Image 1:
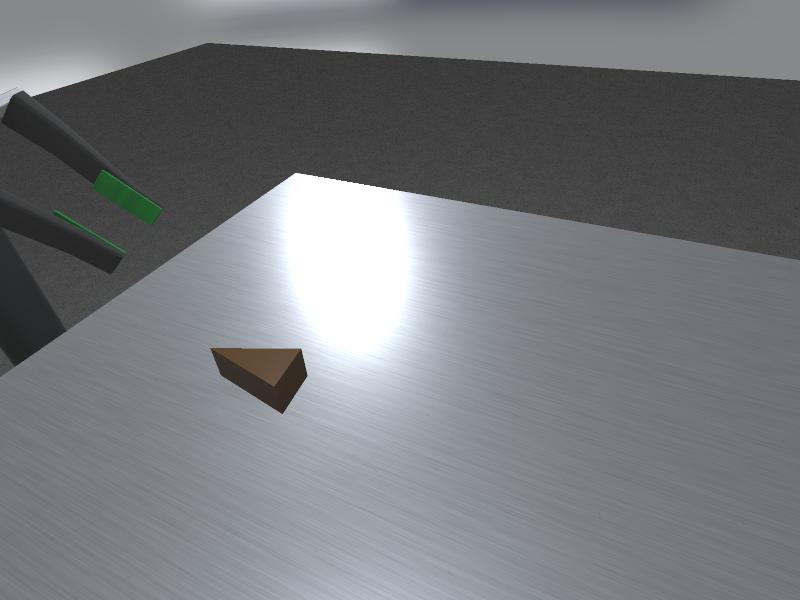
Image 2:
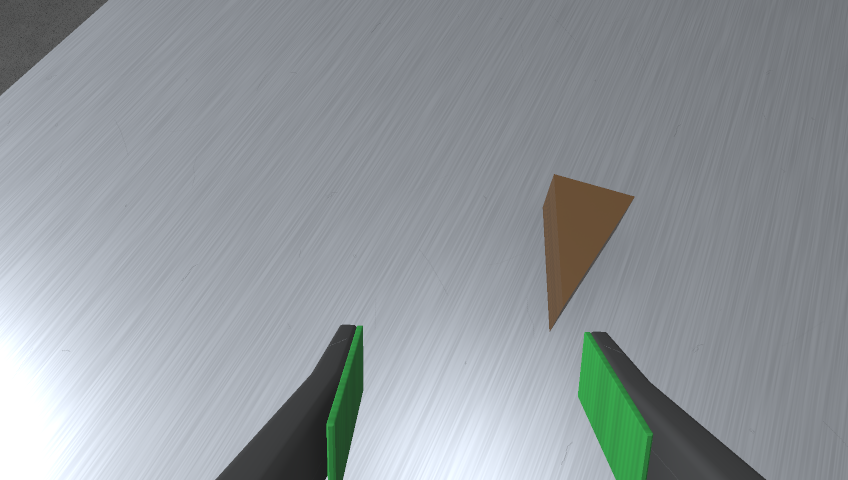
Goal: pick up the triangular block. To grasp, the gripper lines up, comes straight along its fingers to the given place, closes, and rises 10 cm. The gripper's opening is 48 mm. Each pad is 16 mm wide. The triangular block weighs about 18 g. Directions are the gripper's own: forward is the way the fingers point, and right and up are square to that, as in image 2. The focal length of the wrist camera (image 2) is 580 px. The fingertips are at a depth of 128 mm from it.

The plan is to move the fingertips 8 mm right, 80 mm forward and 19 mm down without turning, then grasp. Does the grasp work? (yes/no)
no

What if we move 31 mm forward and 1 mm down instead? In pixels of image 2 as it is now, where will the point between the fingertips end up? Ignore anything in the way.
(464, 312)

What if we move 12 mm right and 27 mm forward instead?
(512, 315)

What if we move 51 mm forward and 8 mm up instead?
(462, 259)
